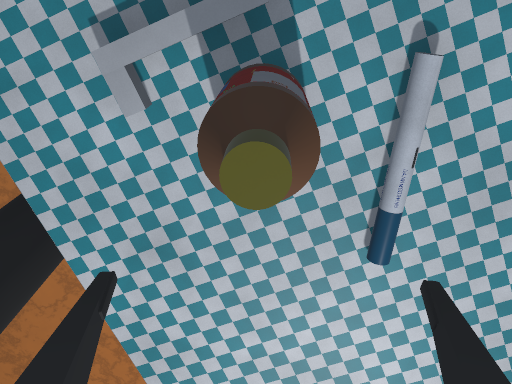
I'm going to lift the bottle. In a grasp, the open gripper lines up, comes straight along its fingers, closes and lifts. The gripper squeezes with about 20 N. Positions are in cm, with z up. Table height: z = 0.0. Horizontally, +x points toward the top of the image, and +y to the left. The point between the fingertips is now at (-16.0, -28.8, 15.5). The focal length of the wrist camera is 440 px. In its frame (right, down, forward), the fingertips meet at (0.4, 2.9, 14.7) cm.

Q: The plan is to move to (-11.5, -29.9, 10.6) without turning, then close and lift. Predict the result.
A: A finger catches its edge, and pushes it aside.

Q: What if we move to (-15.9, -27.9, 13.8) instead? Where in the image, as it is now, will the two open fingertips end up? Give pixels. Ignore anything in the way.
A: (109, 248) and (384, 255)

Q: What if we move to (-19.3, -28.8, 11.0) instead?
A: (157, 282) and (379, 289)
